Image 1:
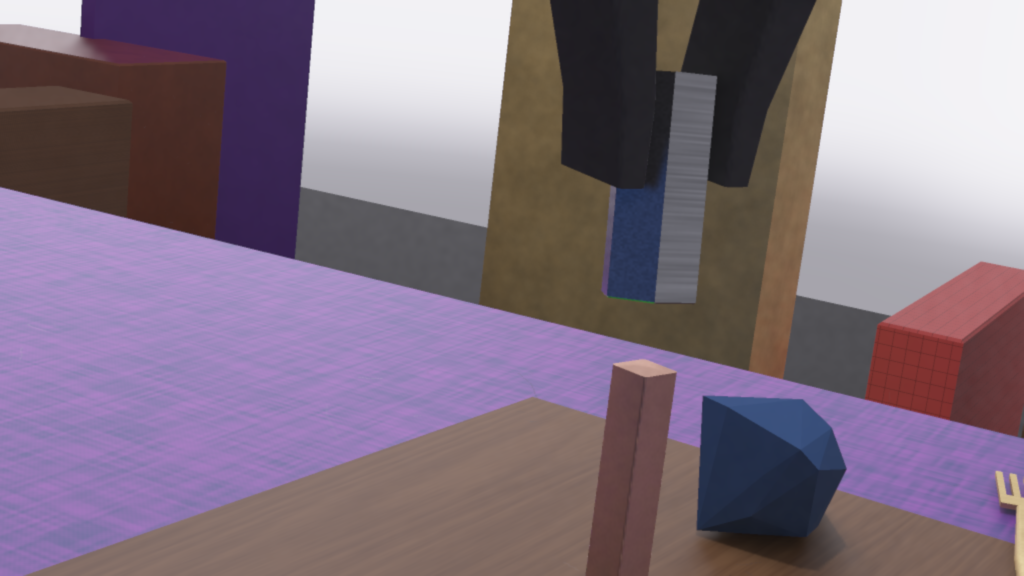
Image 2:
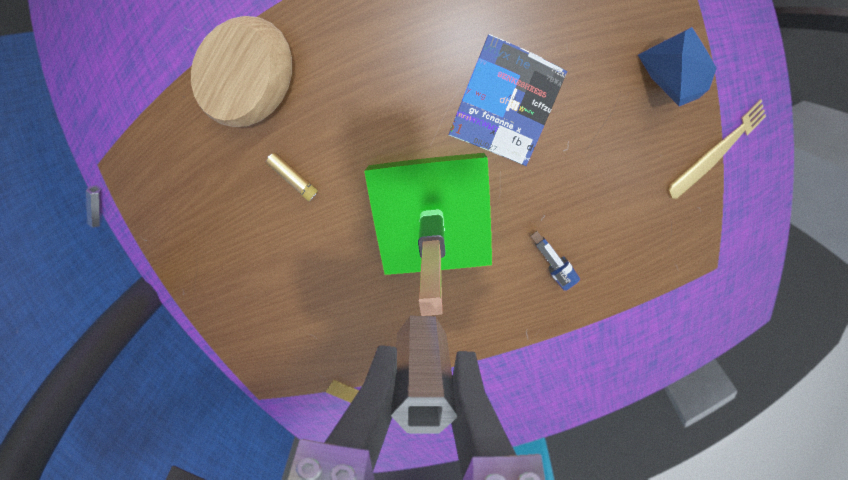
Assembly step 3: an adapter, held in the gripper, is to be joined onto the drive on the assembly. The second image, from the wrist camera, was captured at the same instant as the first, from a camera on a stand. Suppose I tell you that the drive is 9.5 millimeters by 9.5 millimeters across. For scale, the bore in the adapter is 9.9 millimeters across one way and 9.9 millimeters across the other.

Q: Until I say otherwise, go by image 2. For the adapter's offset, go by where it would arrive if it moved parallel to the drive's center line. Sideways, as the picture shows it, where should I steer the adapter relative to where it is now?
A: Further right
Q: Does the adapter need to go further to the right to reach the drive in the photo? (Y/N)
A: Y
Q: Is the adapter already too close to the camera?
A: No
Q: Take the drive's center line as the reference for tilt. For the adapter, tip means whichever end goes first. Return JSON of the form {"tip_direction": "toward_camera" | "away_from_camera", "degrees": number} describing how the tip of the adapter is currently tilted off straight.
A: {"tip_direction": "away_from_camera", "degrees": 7}
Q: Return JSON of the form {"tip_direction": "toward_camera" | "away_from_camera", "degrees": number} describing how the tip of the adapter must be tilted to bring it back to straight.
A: {"tip_direction": "toward_camera", "degrees": 7}
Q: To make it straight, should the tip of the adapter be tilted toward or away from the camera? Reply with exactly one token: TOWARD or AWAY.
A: TOWARD
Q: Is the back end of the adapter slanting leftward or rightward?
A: It slants rightward.
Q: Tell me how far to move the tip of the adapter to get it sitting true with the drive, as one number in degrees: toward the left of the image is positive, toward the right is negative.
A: -3°
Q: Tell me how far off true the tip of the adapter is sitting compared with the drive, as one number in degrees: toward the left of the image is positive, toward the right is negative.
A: 3°
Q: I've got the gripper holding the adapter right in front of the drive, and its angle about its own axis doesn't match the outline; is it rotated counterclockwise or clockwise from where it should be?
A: It's rotated 10° clockwise from where it should be.
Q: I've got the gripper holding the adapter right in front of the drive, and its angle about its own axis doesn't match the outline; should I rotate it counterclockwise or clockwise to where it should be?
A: Rotate it 10° counterclockwise.
